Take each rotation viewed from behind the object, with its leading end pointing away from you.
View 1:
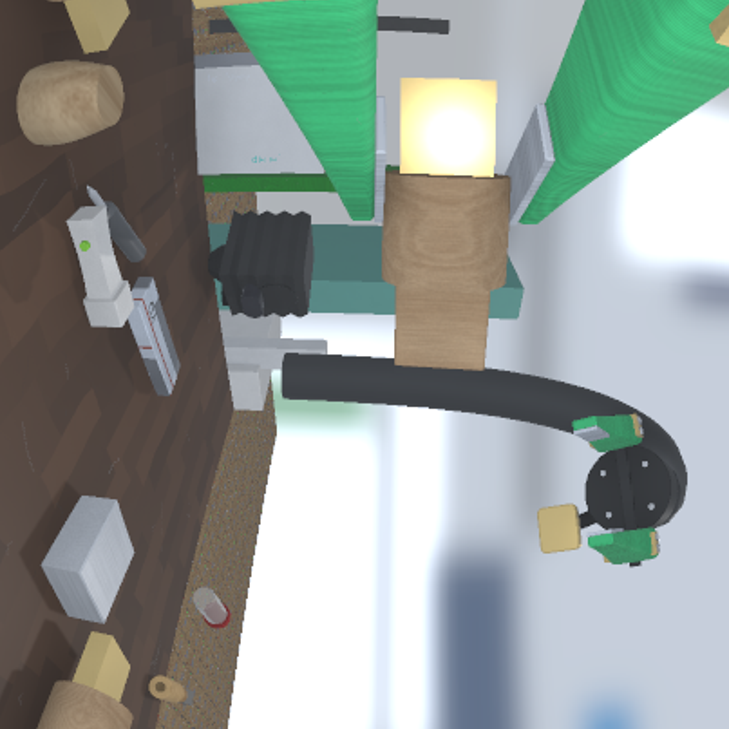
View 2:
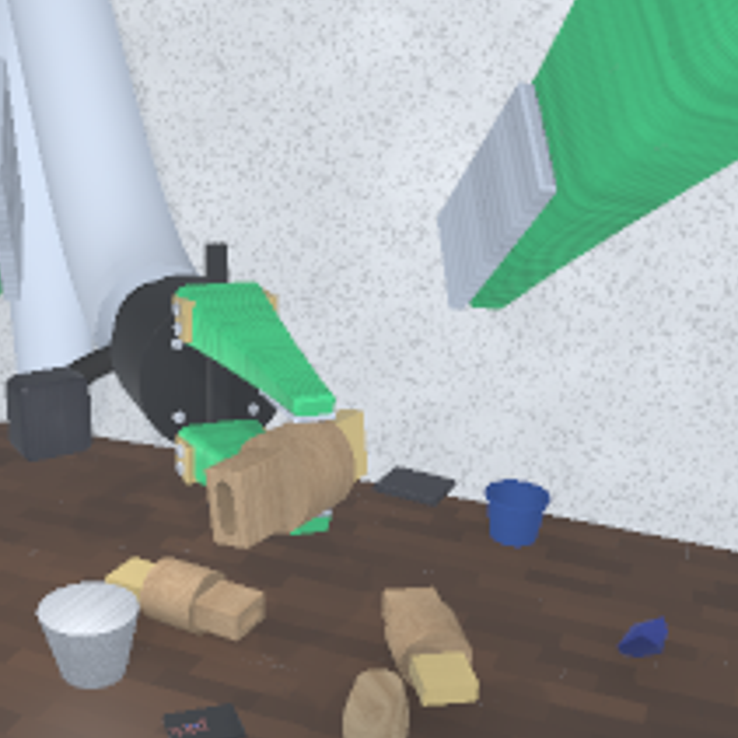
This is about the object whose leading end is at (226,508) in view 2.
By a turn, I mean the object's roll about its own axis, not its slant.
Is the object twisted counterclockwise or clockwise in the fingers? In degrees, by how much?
Clockwise, 9 degrees
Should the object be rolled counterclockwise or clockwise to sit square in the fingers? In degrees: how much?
Counterclockwise, 9 degrees
